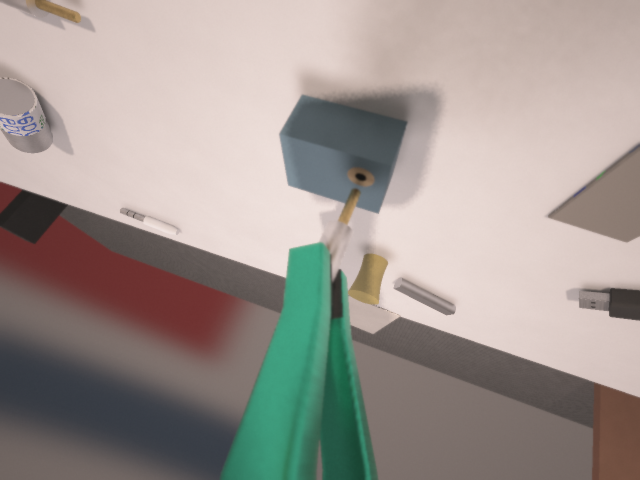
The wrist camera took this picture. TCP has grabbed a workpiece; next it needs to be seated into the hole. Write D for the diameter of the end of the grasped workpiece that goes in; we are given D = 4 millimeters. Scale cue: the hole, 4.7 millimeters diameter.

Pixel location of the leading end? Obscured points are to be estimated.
(356,190)
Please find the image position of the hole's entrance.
(360,177)
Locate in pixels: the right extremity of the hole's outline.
(366,179)
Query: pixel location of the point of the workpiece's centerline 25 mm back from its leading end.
(333,244)
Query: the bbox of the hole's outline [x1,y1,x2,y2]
[354, 172, 366, 181]
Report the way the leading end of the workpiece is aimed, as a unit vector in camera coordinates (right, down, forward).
[0.38, -0.84, 0.39]
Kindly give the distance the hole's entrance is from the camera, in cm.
12.9 cm
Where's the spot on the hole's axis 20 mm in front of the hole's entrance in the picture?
(343,220)
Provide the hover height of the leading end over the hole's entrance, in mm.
2.4 mm
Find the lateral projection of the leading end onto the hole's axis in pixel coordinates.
(358,182)
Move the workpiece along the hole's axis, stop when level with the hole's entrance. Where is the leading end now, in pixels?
(358,185)
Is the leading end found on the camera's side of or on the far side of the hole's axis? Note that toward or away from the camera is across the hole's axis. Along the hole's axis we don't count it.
far side
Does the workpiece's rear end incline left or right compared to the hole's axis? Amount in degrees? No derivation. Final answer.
left, 1°
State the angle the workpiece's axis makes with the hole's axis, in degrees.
2°
